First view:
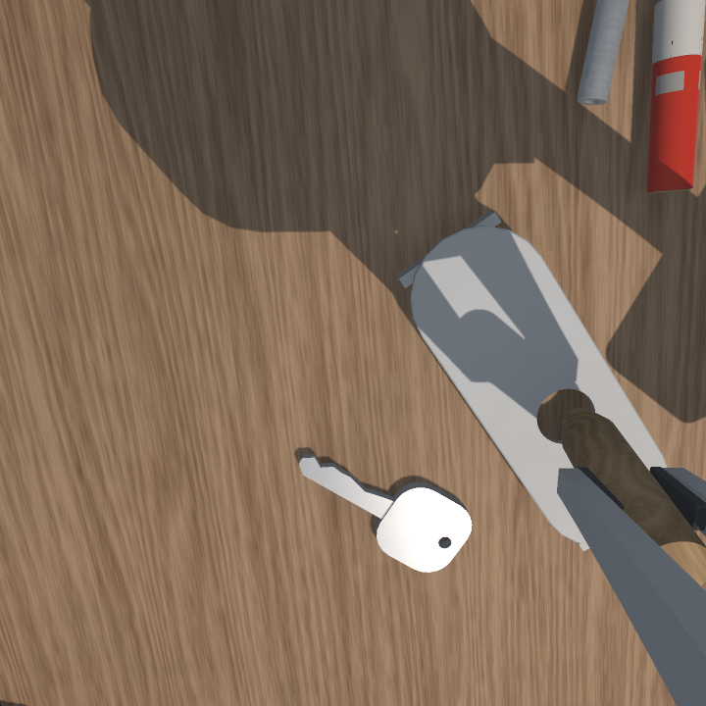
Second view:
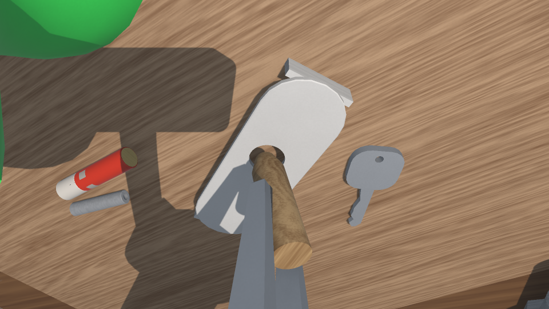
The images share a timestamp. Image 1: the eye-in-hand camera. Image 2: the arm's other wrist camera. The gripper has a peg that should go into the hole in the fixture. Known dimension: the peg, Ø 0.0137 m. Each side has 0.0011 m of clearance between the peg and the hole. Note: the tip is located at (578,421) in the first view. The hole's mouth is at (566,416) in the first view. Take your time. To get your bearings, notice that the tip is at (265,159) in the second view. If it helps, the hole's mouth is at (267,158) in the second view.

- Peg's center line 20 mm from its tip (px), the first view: (608,467)
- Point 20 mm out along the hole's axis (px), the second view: (266,192)
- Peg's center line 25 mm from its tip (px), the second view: (276,200)
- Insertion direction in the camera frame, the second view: [0.00, -0.66, 0.75]
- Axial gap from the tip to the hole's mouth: 2.8 mm
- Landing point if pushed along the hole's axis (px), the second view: (265,155)
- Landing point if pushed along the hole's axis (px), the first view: (574,417)

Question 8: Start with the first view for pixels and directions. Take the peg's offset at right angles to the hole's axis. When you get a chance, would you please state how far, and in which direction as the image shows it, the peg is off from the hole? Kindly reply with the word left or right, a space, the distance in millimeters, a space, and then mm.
right 2.2 mm

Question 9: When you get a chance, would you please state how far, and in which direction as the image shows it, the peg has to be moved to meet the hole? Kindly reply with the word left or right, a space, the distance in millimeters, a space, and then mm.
left 2.2 mm

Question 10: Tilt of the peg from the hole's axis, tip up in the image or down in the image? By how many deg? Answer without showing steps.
11.4 deg up

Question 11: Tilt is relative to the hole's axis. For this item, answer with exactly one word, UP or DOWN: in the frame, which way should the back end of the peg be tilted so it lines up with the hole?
UP

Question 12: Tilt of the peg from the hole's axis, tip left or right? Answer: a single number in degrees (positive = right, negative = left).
1.6

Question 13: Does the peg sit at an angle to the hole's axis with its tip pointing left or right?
Right
